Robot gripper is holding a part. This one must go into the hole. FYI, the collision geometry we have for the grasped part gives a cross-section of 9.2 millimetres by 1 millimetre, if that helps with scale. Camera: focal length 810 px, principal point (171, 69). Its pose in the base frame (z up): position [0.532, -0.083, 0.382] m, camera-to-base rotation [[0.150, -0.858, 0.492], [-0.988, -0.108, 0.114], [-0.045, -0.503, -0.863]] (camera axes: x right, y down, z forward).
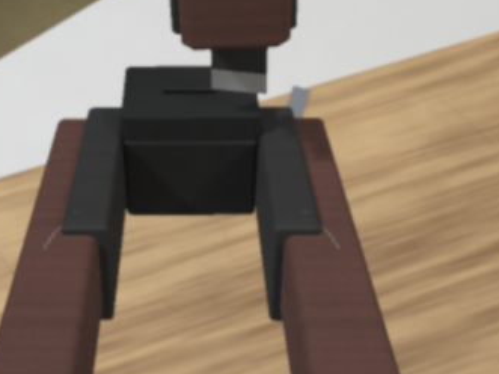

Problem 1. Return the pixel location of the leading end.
(239, 89)
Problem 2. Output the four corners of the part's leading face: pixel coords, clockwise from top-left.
(213, 84), (267, 90), (266, 94), (212, 88)
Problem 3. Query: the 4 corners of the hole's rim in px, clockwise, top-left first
(163, 88), (216, 88), (216, 92), (163, 93)
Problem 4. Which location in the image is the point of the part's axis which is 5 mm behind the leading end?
(239, 65)
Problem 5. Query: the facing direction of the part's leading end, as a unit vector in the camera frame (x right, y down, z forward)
[0.06, 0.81, 0.59]
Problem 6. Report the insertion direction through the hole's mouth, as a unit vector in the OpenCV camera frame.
[0.02, 0.82, 0.57]
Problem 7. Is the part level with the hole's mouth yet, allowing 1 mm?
No
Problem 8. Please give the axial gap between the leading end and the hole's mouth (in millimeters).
6.3 mm
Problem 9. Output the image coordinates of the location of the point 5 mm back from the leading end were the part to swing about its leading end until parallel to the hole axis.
(240, 64)
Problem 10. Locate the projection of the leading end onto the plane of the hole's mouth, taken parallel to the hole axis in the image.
(238, 119)
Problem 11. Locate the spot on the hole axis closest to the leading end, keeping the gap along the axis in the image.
(189, 61)
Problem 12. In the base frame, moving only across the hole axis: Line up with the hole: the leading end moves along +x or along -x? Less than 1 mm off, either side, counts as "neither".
+x
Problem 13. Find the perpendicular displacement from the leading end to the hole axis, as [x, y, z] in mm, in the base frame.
[6.4, 9.4, -3.4]
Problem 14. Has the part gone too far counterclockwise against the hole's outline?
No
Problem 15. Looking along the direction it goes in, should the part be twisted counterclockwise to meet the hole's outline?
Yes.
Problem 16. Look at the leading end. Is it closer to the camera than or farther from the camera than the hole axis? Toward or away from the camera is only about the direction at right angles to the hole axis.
Closer
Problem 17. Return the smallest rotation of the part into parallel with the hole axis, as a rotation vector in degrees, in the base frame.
[2, 2, -1]
